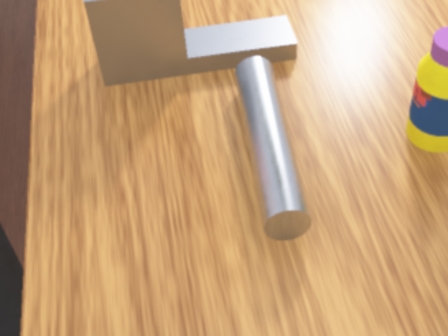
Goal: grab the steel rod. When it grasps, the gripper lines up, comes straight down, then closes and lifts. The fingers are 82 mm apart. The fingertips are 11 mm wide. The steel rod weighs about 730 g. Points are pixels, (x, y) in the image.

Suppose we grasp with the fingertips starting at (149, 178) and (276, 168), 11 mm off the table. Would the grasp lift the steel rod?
No
